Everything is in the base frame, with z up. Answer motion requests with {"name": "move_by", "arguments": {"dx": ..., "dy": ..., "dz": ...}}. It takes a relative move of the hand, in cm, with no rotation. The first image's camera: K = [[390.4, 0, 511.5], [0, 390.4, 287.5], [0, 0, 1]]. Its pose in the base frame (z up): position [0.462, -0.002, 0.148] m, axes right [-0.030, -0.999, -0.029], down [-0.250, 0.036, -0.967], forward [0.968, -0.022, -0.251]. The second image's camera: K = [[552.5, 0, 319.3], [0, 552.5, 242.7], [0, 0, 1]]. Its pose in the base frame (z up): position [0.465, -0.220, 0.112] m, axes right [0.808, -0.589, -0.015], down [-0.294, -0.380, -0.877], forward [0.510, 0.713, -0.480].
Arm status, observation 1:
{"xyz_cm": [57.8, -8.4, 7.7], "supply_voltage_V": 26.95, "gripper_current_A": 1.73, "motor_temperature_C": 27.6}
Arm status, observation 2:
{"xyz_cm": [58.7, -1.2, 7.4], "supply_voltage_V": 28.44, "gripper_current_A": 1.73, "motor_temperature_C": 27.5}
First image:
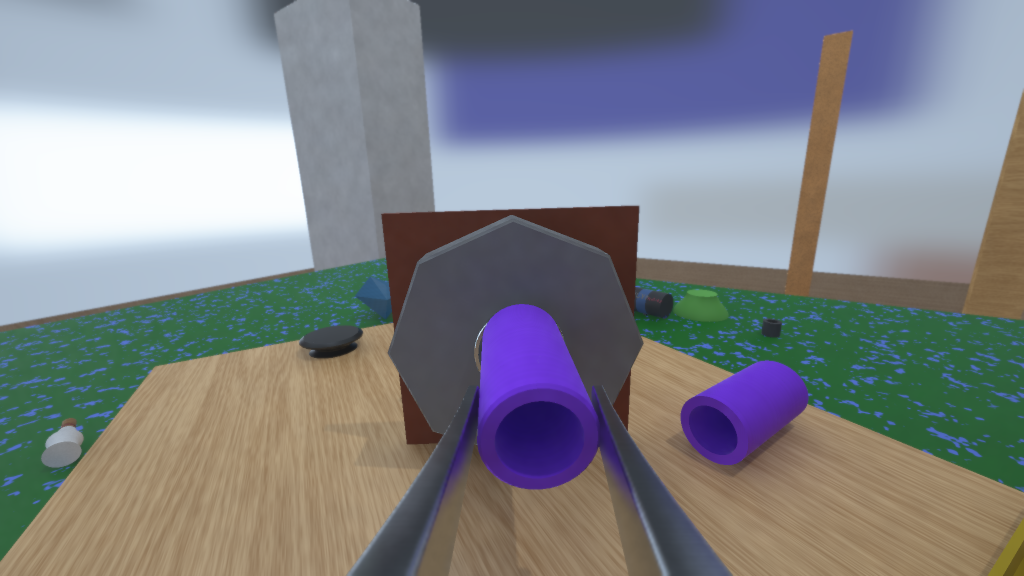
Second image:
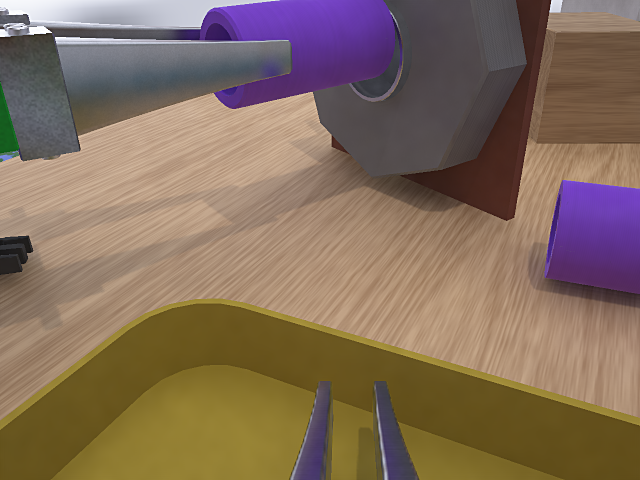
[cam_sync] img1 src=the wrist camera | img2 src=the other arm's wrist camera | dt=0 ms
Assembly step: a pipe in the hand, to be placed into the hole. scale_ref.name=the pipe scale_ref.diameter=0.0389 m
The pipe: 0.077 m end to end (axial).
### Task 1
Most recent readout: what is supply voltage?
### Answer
28.44 V

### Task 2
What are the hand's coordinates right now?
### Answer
[58.7, -1.2, 7.4]

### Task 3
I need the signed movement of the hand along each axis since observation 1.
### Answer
[0.9, 7.2, -0.3]
